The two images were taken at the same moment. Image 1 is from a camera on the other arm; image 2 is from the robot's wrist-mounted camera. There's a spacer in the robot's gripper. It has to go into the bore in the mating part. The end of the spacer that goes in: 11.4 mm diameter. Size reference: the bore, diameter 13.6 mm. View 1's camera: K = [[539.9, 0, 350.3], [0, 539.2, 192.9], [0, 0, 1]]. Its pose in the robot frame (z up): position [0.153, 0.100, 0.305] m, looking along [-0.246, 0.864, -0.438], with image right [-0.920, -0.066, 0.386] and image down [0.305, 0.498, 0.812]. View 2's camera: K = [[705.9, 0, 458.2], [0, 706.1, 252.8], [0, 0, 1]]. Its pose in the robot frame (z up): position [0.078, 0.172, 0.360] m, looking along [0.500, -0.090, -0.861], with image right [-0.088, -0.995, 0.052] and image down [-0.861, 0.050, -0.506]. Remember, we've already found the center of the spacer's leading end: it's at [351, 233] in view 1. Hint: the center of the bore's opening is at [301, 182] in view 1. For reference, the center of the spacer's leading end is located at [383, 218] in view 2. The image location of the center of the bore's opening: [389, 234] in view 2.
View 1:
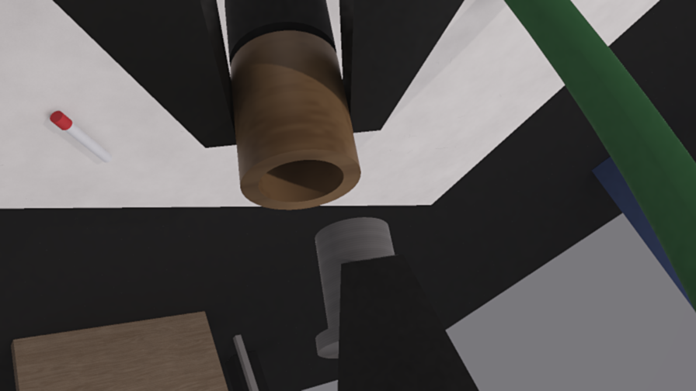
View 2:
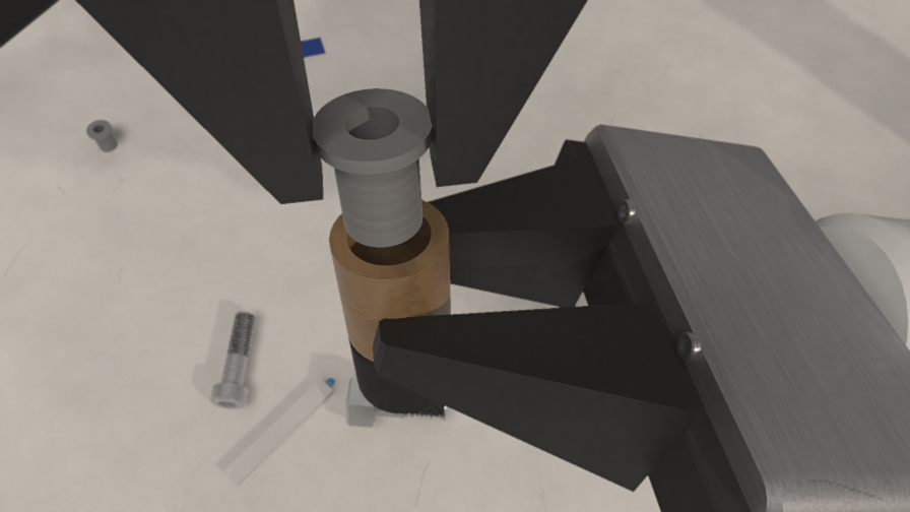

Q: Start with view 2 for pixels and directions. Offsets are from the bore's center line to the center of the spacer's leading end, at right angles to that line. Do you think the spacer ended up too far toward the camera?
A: Yes
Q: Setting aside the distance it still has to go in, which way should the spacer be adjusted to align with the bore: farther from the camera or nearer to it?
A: Farther
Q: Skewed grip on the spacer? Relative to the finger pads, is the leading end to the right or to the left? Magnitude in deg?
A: 0 deg
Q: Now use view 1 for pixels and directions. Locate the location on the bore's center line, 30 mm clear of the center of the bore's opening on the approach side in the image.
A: [329, 377]
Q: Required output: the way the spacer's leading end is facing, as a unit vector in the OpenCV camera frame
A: [-0.17, -0.88, 0.45]
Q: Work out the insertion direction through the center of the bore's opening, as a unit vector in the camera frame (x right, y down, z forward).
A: [-0.17, -0.88, 0.45]
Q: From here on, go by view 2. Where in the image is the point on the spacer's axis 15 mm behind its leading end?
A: [373, 134]
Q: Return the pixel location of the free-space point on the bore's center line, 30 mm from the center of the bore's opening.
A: [370, 71]
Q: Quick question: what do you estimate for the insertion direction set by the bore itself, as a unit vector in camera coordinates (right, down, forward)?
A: [0.01, 0.68, 0.73]
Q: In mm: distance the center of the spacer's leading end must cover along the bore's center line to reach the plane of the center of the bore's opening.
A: 9.7 mm
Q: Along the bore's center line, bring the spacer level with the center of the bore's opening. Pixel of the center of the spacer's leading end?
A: [388, 264]
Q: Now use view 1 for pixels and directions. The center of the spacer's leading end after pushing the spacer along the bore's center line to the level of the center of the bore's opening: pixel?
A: [341, 178]
